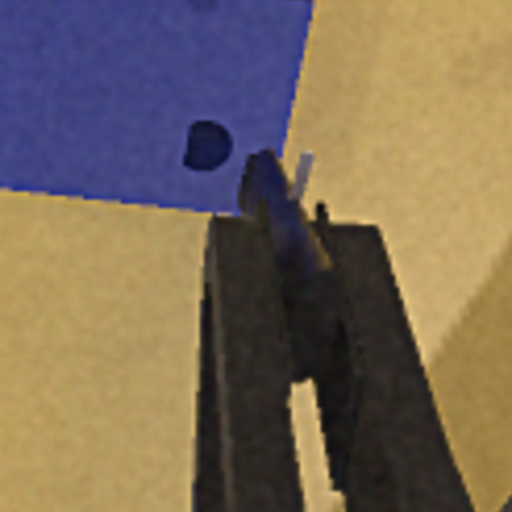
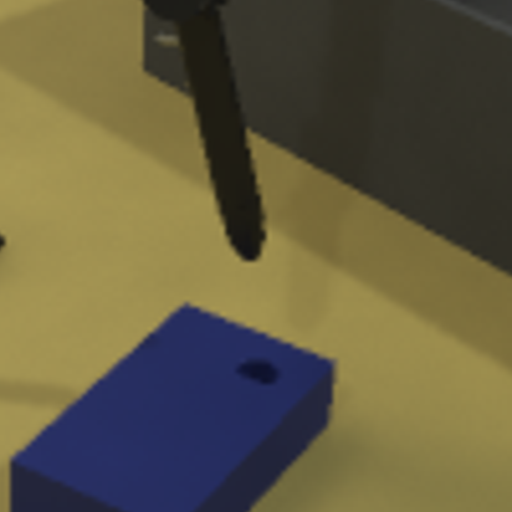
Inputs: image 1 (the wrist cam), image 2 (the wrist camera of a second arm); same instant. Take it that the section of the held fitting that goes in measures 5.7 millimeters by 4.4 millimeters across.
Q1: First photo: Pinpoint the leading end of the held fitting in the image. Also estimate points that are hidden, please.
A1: (255,174)
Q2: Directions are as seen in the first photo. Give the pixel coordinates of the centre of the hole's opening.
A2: (204,146)
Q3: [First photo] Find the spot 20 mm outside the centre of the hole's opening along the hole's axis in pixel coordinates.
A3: (211,226)
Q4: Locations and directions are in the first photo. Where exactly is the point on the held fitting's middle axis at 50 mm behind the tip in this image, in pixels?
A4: (297,286)
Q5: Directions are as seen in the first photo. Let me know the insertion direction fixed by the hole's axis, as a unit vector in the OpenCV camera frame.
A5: [0.09, -0.54, 0.84]
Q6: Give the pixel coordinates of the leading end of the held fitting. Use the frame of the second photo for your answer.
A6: (251,259)
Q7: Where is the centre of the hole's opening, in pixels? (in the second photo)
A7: (258,372)
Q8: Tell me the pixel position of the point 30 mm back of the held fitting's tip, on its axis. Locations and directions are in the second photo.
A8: (209,75)
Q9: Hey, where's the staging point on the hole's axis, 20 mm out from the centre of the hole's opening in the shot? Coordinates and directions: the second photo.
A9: (269,262)
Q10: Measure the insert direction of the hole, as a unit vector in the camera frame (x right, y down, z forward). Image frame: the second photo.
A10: [-0.01, 0.78, 0.62]
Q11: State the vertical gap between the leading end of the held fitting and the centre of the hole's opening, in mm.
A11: 16.4 mm
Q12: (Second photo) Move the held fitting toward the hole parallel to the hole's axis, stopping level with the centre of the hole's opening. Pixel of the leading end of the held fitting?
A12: (243,348)
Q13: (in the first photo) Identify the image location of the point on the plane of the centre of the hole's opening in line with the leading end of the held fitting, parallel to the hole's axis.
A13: (245,112)
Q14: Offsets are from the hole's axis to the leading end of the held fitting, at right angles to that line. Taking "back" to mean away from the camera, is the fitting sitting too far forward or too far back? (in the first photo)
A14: too far forward
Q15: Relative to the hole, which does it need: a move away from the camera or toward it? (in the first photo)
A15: away
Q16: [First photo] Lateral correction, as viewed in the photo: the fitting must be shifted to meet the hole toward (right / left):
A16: Left
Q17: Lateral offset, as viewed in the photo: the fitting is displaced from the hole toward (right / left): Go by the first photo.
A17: Right
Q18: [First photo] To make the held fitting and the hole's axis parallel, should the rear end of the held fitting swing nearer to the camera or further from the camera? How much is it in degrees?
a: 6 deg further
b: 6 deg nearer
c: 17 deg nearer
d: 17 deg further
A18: d
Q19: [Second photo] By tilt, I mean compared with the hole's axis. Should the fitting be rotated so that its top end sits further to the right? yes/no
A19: yes
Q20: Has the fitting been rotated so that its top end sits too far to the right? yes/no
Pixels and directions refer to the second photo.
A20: no
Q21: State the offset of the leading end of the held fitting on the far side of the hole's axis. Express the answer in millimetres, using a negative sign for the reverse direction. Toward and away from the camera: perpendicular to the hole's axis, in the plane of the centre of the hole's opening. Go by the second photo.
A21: 5.8
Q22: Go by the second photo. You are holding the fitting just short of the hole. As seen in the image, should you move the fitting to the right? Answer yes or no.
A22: Yes
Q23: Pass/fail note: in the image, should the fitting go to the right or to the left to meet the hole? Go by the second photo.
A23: To the right
